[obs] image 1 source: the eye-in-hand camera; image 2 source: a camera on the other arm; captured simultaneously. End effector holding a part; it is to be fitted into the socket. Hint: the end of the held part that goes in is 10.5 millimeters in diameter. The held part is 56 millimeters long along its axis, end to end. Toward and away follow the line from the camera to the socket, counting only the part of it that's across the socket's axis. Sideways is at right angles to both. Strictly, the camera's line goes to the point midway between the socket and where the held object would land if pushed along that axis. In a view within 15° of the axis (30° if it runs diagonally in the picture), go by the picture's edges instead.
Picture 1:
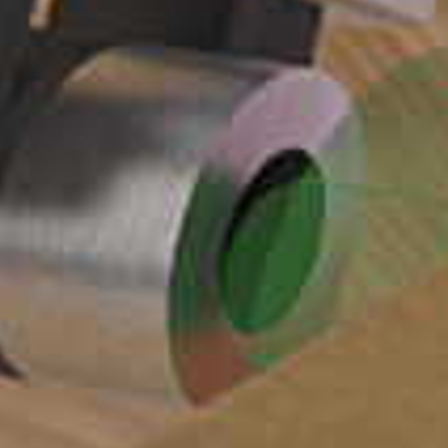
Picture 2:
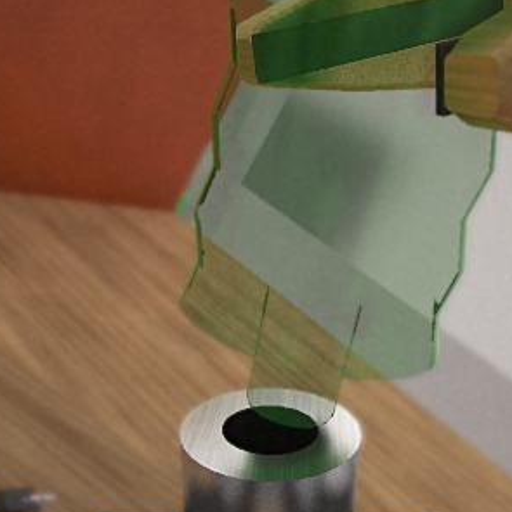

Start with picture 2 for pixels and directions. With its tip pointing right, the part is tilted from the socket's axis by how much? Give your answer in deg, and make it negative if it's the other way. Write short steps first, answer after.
Tip at (289, 405)
30 mm back along its center line: (348, 146)
If it were straight, that would be at (296, 141)
The difference has a component of 53.0 px right
At about 9.85 px/mm, that's 53.0 / 9.85 = 5.4 mm
Its rear end leans asin(5.4 / 30) = 10° that way, so its tip points left
Answer: -10

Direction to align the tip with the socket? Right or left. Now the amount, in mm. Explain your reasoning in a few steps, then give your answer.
Tip at (289, 405), socket at (270, 428)
Gap along the axis ≈ 2.3 mm
Pushed straight in, it lands at (288, 422)
Its miss has a component of 18.6 px right
Scale that way ≈ 8.58 px/mm
Offset = 18.6 / 8.58 = 2.2 mm
Answer: 2.2 mm left

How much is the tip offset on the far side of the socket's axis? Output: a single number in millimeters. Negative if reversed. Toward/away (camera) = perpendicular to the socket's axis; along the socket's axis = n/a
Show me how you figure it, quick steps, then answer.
Picture 2: tip at (289, 405), socket at (270, 428)
Picture 1: tip at (284, 268), socket at (274, 240)
Let g be the gap along the axis, d the offset away from picture 2's camera, and s the offset to the right in picture 2
s ≈ 2.2 mm
In picture 2 it looks 2.7 mm out along the axis: 0.86 g + 0.5 d - 0.01 s = 2.7
In picture 1 it looks 1.5 mm across the axis (down is positive): 1.0 d + 0.02 s = 1.5
Solving: g = 2.3 mm, d = 1.5 mm
Answer: 1.5

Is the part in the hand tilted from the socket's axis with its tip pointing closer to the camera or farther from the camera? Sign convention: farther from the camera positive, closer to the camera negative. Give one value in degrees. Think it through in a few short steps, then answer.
If it were straight, the part would be seen about 62° from end-on
It's seen about 63° from end-on
Its rear end leans 63 - 62 = 1° farther from the camera, so its tip points closer to the camera
Answer: -1

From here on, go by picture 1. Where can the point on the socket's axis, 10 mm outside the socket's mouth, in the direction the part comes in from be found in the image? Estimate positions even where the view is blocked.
(424, 266)

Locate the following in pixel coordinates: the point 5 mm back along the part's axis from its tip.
(351, 282)

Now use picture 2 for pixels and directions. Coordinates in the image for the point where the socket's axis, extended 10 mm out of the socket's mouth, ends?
(271, 348)

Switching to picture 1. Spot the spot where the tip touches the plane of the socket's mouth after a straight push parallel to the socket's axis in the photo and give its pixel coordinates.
(249, 262)
